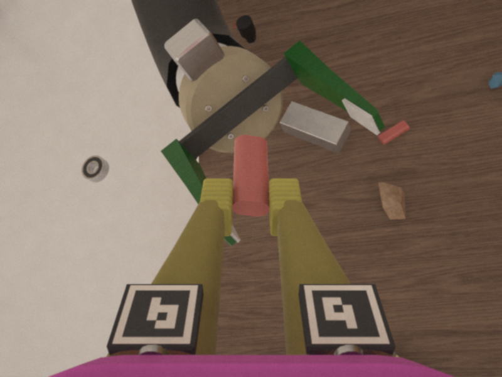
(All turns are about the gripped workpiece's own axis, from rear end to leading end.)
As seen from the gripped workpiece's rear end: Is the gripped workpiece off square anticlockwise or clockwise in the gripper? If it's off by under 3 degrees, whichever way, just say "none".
Clockwise
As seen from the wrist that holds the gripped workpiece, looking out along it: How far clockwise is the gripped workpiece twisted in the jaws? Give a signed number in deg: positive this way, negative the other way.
10
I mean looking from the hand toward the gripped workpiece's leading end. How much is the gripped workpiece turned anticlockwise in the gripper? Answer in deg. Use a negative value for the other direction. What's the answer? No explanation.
-10
